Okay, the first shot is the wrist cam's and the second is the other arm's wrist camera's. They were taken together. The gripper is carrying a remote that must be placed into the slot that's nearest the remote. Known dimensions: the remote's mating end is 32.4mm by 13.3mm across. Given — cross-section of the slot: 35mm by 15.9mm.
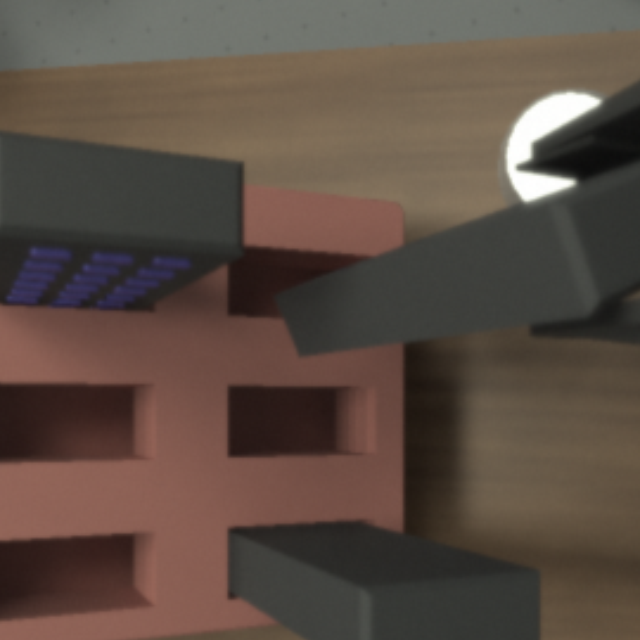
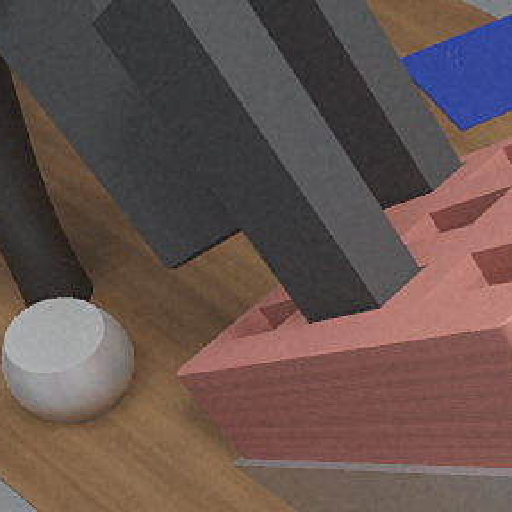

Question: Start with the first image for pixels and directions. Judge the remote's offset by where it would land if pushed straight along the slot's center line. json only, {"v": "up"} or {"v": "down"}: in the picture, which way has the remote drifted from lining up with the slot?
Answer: {"v": "down"}
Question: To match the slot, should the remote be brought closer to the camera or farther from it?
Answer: Closer
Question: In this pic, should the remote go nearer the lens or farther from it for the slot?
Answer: Nearer
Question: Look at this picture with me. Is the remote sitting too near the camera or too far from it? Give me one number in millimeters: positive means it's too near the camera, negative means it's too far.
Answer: -1.3 mm
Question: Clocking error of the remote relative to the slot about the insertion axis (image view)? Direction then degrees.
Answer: CCW 24 deg
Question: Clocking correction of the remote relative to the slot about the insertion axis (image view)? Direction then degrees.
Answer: CW 24 deg
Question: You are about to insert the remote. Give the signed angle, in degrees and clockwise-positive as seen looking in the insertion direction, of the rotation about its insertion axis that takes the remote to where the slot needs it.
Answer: +24°
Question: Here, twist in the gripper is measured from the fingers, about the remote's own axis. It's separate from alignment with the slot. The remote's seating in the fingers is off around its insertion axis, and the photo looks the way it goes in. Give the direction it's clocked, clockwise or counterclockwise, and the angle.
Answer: counterclockwise, 24°
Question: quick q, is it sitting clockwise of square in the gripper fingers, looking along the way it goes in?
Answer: no
